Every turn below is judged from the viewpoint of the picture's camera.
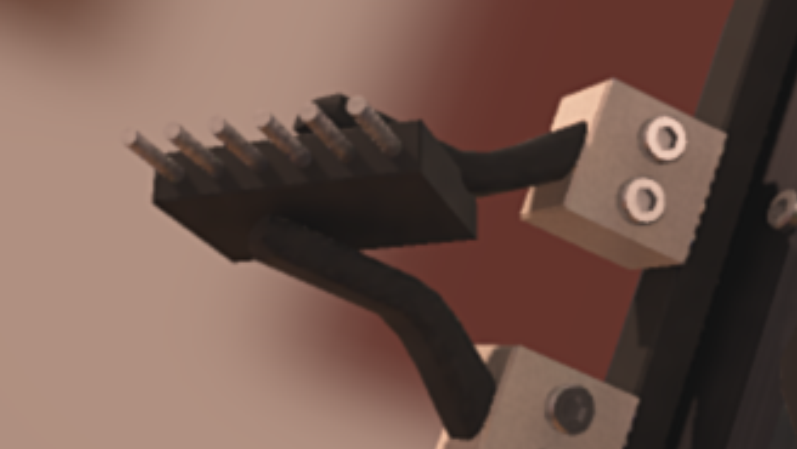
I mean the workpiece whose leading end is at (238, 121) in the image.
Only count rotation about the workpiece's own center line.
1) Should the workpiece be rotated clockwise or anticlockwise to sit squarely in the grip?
clockwise
